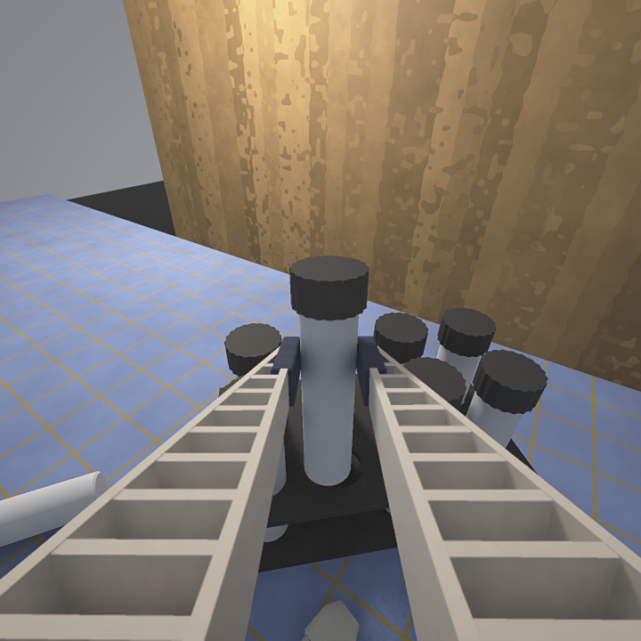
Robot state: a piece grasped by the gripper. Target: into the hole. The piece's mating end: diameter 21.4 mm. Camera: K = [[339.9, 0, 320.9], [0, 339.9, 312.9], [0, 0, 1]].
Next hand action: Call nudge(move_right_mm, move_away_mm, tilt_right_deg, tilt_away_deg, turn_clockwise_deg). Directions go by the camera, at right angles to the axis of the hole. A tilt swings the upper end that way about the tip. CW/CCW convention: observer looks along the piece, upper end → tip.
nudge(5.9, 6.5, 2, -7, 0)
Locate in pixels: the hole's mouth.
[340, 465]
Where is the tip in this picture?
[327, 466]
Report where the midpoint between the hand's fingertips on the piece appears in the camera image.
[328, 351]
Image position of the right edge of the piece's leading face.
[348, 467]
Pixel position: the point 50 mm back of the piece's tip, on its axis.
[328, 378]
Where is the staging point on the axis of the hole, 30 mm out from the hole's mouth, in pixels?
[343, 424]
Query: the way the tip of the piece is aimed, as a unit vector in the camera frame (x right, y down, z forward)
[0.00, 0.90, 0.44]
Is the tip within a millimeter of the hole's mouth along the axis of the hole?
No
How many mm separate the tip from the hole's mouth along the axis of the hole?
8.2 mm
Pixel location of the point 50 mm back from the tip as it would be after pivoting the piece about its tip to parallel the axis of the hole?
[331, 389]
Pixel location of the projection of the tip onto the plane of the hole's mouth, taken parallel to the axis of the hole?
[327, 476]
